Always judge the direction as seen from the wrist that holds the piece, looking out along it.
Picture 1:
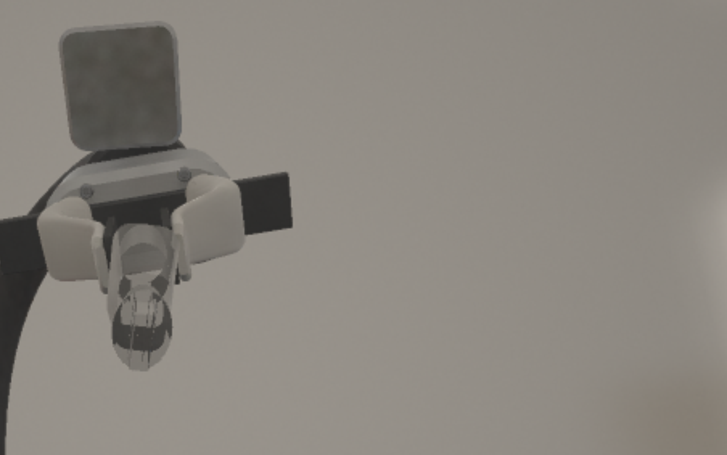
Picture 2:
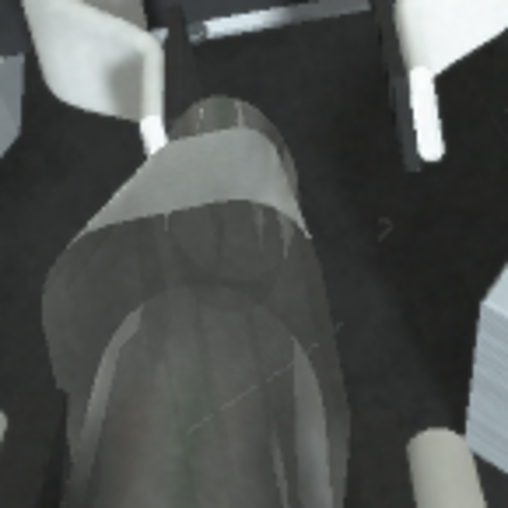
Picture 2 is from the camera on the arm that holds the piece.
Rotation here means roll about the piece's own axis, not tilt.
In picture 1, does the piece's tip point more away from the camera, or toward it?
toward

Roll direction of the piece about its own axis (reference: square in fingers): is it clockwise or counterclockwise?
counterclockwise
